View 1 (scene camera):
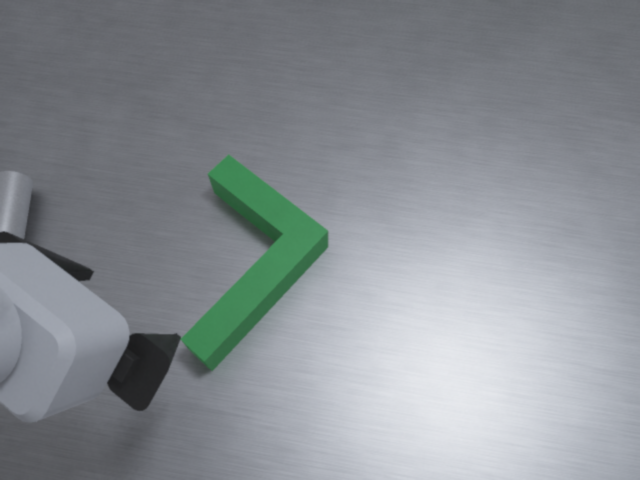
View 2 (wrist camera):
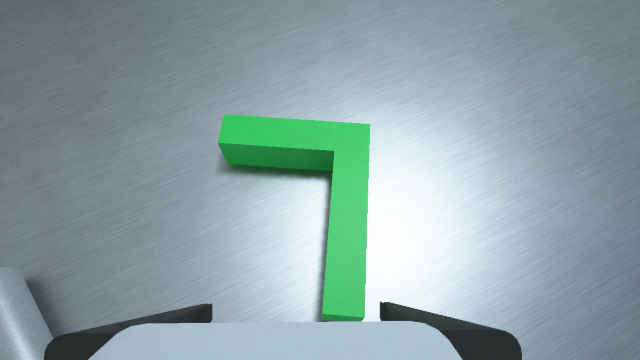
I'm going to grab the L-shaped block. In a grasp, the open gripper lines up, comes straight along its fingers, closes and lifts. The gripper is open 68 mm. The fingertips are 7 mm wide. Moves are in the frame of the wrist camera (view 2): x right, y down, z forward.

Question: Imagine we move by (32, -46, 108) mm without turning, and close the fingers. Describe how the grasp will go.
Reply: It's held firmly, and lifts cleanly.

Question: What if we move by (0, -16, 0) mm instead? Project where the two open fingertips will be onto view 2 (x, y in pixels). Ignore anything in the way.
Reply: (212, 272) and (379, 270)

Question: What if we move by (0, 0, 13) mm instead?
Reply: (220, 301) and (375, 299)

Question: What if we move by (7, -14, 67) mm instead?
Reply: (256, 248) and (373, 247)

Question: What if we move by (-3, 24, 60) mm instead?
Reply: (237, 316) and (357, 315)

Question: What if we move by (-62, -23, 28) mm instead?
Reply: (99, 242) and (241, 241)

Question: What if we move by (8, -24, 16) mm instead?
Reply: (240, 244) and (391, 242)
